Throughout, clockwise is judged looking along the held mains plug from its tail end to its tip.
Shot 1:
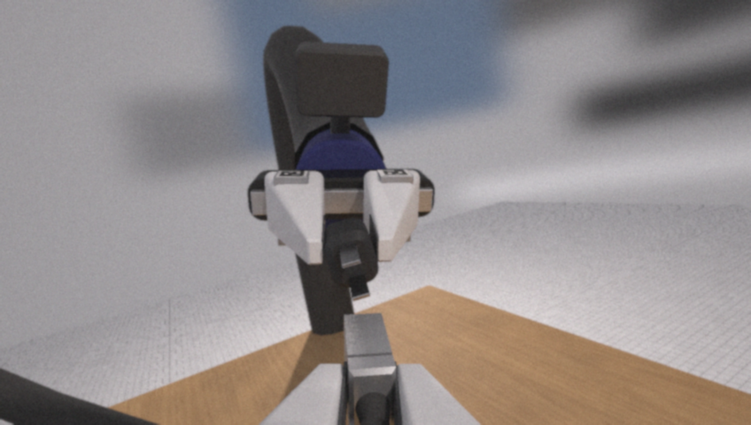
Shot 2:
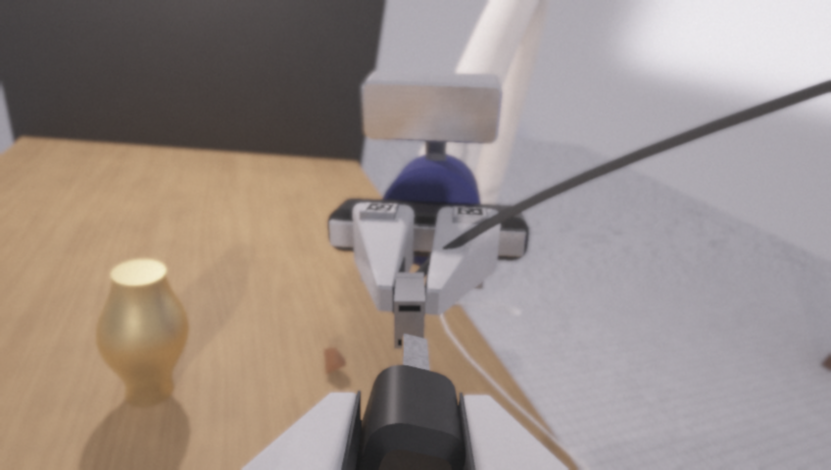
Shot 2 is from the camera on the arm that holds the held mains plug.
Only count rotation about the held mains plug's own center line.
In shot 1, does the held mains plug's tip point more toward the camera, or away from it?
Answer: toward
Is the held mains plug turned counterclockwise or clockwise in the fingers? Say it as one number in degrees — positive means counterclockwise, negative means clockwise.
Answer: -15
